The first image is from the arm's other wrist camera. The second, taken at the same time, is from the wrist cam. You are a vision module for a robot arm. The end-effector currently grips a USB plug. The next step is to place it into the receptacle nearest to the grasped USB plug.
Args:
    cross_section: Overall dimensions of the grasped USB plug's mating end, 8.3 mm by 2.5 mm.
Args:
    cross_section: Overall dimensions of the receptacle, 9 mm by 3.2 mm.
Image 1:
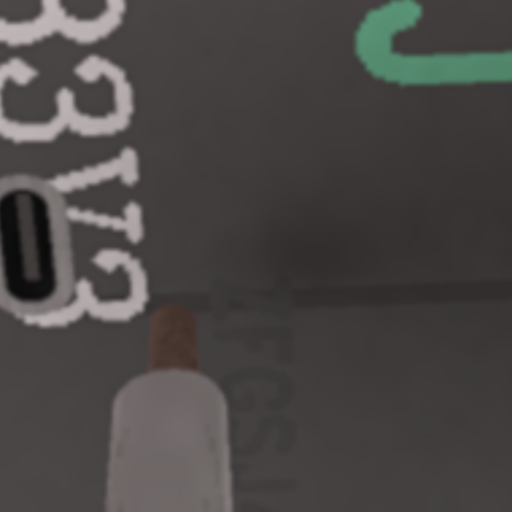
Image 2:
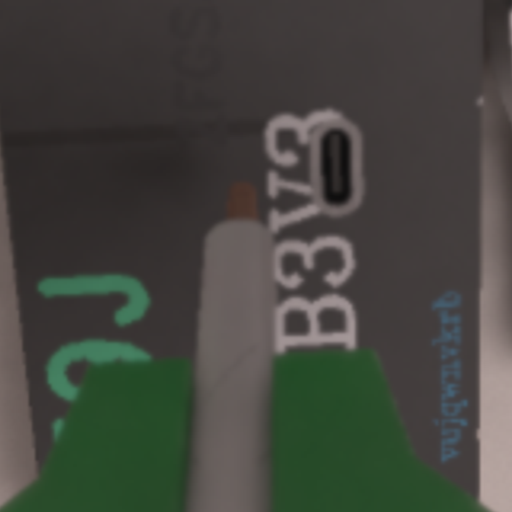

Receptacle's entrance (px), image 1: (26, 246)
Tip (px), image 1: (176, 362)
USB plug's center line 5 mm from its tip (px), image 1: (174, 425)
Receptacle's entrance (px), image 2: (336, 167)
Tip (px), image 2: (243, 216)
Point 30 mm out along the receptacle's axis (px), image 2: (359, 376)
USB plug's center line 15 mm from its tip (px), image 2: (239, 338)
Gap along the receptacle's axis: 9.0 mm
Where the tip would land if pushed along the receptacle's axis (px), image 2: (245, 165)
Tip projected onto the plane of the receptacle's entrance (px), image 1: (180, 250)

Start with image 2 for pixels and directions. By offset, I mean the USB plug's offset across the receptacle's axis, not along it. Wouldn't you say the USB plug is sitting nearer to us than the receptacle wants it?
Yes

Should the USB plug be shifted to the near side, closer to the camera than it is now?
No

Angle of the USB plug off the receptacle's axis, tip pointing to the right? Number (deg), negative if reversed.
1

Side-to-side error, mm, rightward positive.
-9.1 mm

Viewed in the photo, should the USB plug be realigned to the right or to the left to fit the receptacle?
Right

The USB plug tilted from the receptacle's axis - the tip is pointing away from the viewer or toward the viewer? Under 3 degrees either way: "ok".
Toward

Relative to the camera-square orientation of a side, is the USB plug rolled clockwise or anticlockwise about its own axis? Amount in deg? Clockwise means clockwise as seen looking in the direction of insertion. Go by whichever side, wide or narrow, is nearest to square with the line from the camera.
4 degrees anticlockwise
